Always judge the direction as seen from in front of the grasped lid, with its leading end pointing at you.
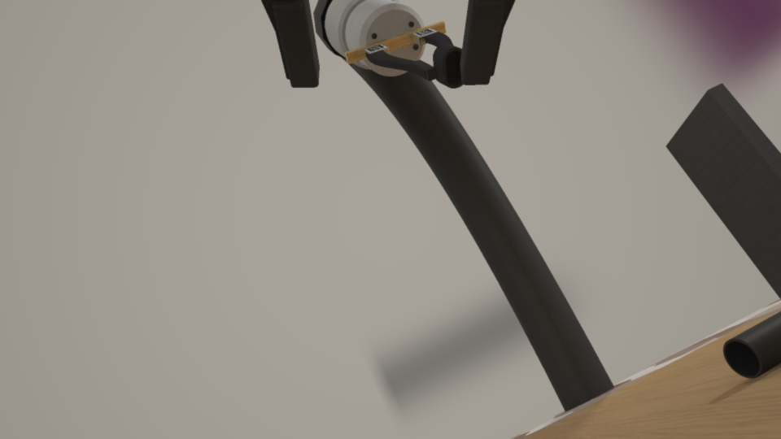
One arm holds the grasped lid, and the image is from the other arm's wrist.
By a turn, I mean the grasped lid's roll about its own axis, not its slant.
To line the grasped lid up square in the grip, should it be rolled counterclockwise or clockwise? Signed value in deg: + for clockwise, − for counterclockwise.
-7
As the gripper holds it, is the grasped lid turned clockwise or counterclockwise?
clockwise
